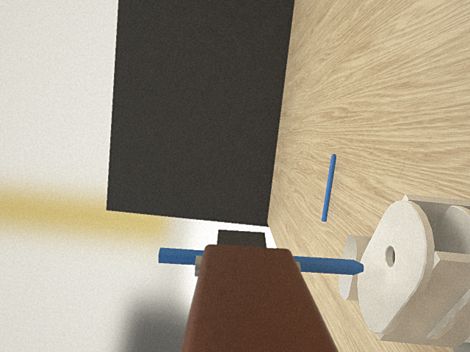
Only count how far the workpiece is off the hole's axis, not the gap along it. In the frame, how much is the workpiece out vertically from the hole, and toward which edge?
4.7 mm, toward the bottom edge
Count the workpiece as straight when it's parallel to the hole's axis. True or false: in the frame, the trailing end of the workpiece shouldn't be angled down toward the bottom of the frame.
True
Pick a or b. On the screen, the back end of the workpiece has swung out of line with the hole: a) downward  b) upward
a
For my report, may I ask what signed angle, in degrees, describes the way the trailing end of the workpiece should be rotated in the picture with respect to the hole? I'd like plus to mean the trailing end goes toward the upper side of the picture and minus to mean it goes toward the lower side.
+2°
